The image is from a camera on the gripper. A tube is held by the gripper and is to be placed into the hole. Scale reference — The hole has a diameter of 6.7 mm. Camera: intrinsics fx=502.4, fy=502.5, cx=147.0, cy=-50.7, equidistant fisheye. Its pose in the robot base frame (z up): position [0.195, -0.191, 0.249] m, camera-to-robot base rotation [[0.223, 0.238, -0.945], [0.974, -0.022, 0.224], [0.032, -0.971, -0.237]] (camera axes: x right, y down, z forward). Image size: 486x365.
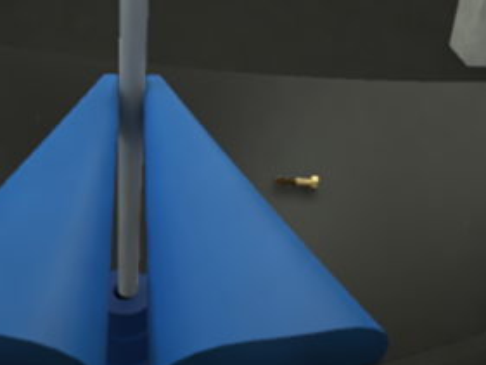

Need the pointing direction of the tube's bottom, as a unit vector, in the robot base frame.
[0.00, 0.00, -1.00]

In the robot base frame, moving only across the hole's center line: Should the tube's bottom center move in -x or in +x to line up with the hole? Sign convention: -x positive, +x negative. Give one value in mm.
1.0

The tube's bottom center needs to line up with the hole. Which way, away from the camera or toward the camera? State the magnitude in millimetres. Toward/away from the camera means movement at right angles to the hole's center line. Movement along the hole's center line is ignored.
away, 0.8 mm
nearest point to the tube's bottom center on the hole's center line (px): [123, 287]
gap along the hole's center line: 1.8 mm

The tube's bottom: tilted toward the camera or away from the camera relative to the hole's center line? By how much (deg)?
0.0°
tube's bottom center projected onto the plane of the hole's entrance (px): [128, 292]
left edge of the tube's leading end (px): [118, 289]
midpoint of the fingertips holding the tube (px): [132, 89]
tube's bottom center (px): [128, 289]
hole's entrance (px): [123, 291]

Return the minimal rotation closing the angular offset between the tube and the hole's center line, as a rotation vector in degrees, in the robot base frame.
[0, 0, 0]
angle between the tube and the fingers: 90.2°
